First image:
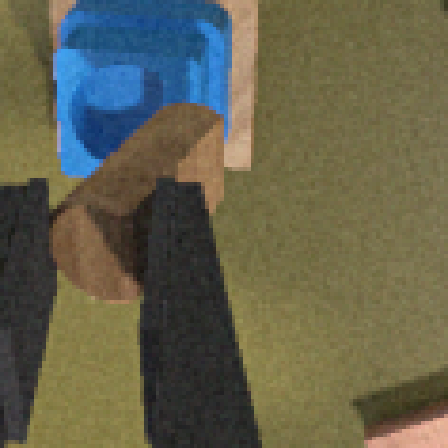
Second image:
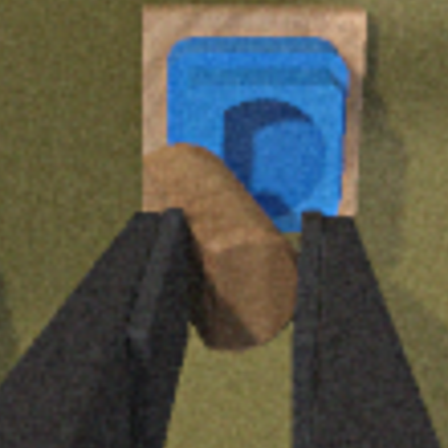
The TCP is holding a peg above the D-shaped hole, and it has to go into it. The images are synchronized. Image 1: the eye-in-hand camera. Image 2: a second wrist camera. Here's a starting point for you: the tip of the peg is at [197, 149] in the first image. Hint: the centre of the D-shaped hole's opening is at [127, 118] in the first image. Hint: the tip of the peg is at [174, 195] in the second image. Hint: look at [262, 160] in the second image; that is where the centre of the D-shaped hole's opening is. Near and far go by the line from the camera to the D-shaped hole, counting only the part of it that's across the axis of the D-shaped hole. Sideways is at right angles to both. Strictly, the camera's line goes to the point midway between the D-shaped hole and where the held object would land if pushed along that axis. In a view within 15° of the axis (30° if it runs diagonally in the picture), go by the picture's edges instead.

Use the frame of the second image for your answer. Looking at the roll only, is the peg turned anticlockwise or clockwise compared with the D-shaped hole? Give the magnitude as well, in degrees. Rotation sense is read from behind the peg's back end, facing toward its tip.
Anticlockwise, 2°

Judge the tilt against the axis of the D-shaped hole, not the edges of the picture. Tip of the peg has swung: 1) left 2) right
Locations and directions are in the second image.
1

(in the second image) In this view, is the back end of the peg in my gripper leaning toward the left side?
No

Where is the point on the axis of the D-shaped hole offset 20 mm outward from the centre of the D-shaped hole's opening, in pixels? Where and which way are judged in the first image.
[92, 187]

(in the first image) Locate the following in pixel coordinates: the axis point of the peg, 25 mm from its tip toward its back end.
[113, 237]

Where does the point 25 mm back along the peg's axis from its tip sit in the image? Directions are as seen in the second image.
[233, 280]

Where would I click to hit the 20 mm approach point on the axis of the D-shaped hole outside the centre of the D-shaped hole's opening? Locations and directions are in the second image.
[277, 219]

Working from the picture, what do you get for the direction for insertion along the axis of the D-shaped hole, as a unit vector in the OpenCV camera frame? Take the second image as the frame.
[-0.16, -0.46, 0.87]

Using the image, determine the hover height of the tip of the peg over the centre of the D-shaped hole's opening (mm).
9.2 mm

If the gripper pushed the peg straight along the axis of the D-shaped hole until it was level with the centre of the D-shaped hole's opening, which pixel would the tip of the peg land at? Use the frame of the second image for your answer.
[172, 169]

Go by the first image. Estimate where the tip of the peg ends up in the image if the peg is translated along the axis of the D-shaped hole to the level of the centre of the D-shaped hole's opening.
[209, 119]

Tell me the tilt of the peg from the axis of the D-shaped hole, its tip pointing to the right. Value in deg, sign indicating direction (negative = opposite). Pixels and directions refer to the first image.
13

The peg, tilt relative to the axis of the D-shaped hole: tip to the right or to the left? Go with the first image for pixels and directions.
Right

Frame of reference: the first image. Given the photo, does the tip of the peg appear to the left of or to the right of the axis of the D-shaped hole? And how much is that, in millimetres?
Right, 10.8 mm
